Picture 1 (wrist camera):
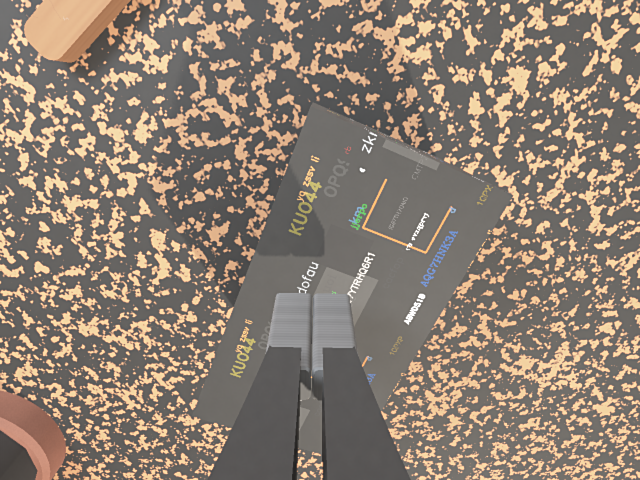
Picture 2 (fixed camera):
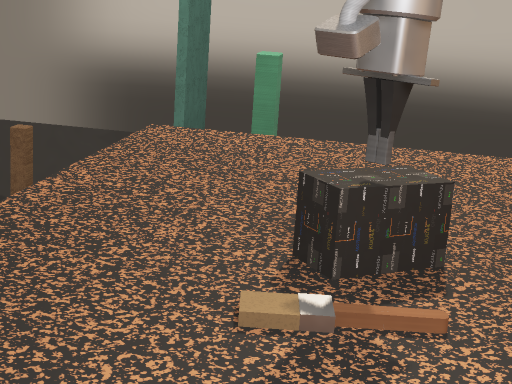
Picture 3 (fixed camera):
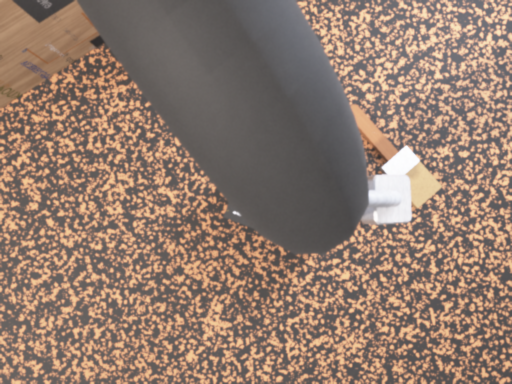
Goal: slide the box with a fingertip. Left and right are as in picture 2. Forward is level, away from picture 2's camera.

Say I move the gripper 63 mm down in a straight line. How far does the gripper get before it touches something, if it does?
About 16 mm
